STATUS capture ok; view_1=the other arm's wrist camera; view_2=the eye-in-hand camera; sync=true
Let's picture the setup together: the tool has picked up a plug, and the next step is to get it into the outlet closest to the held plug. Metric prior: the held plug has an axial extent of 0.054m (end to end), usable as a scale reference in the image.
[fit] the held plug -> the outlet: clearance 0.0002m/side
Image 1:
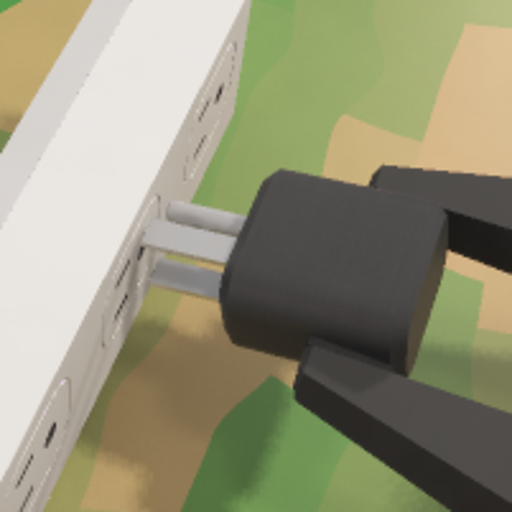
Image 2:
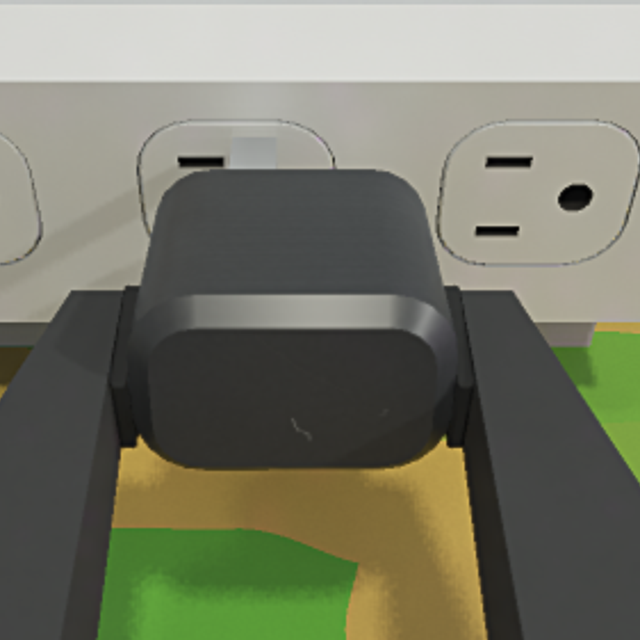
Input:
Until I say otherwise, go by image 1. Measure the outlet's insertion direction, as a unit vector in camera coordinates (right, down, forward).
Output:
[-0.92, -0.32, 0.24]
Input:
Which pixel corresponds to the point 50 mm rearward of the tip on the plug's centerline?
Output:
[405, 290]
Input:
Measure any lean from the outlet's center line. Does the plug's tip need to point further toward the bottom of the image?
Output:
No
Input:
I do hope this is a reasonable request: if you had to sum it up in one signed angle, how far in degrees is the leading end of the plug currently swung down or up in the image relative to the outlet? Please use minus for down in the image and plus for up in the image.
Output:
-6°
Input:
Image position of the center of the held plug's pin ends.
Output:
[158, 232]
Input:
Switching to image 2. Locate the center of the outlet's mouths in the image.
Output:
[237, 197]
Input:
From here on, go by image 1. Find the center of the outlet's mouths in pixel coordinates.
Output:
[131, 271]
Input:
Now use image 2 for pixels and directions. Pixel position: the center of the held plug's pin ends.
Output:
[290, 182]
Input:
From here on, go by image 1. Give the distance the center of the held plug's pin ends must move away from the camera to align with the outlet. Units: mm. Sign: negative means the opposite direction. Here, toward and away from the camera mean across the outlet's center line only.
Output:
-0.4
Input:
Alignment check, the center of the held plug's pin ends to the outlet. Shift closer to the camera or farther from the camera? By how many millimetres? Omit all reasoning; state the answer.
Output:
closer, 0.4 mm
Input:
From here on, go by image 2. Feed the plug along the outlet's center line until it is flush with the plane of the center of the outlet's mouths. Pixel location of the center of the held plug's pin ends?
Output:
[290, 172]
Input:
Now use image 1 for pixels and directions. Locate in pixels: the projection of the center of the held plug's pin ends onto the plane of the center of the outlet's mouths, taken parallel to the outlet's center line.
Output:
[147, 228]
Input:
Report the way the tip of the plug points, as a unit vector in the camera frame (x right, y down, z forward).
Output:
[-0.90, -0.19, 0.39]
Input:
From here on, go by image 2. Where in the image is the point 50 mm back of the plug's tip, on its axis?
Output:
[292, 377]
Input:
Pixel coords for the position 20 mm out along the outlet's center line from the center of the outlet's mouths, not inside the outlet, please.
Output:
[232, 285]
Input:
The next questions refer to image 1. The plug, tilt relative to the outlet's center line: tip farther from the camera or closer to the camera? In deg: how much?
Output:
farther, 9°
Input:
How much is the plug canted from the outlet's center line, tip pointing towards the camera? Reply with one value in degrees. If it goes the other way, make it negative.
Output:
-9
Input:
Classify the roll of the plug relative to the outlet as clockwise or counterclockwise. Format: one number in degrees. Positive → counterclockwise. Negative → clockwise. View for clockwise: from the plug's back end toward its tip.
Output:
0
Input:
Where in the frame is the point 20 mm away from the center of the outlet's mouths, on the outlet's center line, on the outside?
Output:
[225, 306]
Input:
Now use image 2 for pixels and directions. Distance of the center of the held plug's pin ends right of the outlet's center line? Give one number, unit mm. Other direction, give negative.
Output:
7.8
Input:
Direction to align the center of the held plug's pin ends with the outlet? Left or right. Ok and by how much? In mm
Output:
left, 7.8 mm
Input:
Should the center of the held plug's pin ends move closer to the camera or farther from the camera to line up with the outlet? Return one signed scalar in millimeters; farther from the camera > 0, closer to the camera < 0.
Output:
5.0
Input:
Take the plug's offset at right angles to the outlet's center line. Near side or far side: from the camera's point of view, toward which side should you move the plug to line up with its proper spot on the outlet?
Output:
Far side
